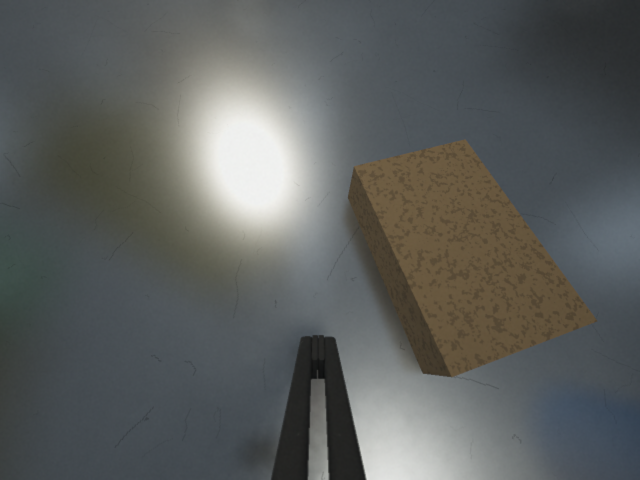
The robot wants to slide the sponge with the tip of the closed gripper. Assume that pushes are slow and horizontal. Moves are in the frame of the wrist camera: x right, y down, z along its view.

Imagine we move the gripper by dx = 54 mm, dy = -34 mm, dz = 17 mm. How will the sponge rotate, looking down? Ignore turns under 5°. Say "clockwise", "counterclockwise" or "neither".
neither

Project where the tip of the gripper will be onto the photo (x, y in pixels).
[427, 259]

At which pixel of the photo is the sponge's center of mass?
[445, 246]

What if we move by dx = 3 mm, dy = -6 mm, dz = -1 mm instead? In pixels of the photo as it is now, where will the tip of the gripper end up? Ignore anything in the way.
[324, 329]

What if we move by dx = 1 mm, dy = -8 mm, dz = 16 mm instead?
[320, 314]

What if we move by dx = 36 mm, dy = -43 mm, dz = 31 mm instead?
[384, 242]
